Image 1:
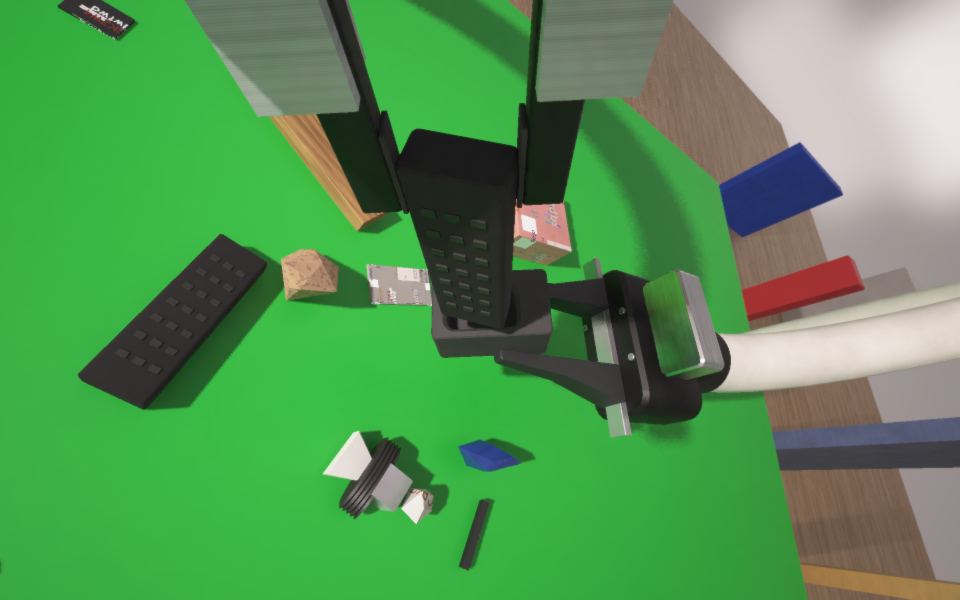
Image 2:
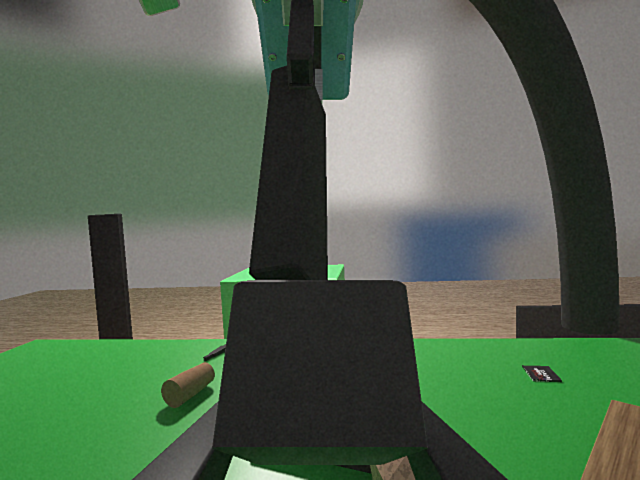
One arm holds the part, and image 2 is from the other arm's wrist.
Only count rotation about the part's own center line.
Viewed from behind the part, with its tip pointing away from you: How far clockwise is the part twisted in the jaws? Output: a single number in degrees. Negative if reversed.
18
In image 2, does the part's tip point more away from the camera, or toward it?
toward
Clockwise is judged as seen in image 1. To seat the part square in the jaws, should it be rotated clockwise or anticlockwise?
anticlockwise
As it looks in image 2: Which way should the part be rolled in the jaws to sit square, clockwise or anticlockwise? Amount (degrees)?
clockwise, 18°
